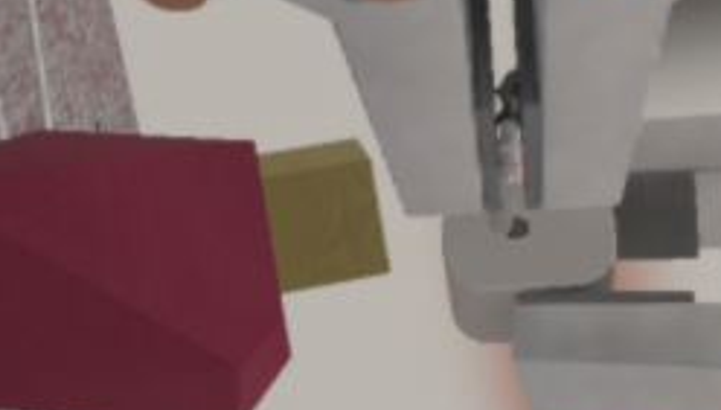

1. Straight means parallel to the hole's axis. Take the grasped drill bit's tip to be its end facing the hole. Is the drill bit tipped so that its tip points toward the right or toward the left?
Its tip points toward the left.
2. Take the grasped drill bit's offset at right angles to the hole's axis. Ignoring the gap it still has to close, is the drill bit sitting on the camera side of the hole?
Yes
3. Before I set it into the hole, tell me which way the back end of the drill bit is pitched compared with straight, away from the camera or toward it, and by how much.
Toward the camera by 14°
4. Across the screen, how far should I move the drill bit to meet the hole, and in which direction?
2.0 mm to the right
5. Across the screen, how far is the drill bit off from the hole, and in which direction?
2.0 mm to the left
